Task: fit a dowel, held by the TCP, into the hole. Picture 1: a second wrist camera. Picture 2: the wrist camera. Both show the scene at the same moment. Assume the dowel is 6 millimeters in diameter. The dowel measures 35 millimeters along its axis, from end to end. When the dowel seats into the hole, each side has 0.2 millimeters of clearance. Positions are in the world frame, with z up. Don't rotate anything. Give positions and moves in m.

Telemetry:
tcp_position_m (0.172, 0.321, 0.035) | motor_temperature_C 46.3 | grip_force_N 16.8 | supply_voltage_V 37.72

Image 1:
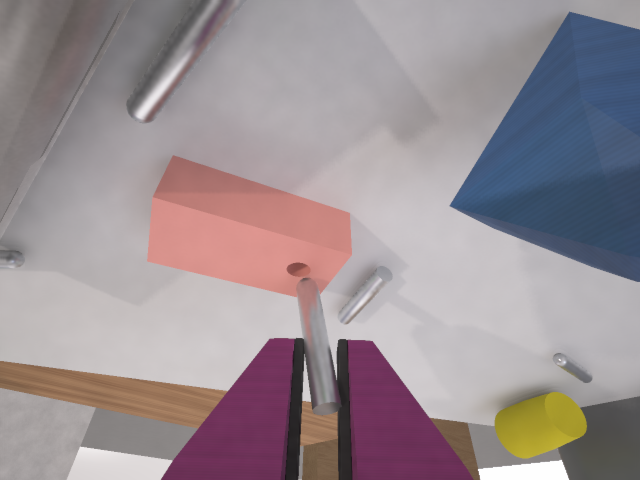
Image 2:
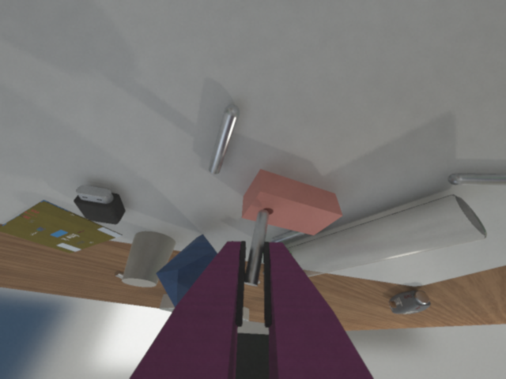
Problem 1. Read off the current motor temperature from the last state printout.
46.3 C
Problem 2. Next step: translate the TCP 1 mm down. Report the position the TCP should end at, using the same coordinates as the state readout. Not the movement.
(0.172, 0.321, 0.034)
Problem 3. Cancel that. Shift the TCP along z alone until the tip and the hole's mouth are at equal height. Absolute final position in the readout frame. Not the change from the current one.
(0.172, 0.321, 0.034)
